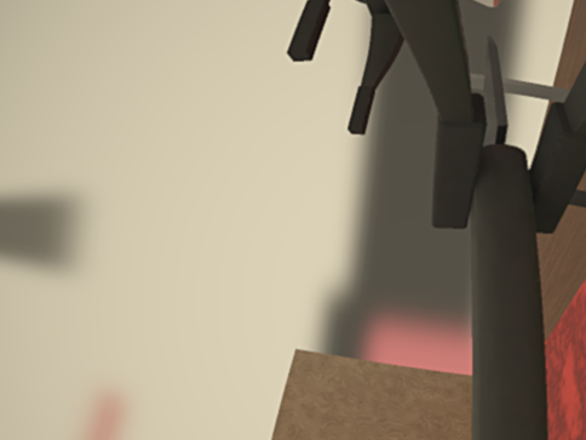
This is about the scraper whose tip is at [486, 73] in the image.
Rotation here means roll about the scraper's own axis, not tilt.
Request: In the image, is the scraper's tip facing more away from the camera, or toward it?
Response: Away
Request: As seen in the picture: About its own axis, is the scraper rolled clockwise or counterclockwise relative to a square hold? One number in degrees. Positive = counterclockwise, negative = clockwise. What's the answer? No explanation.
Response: 4
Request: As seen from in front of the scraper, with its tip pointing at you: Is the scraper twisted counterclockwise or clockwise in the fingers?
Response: Clockwise
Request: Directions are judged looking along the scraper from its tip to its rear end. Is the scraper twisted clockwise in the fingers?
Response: Yes
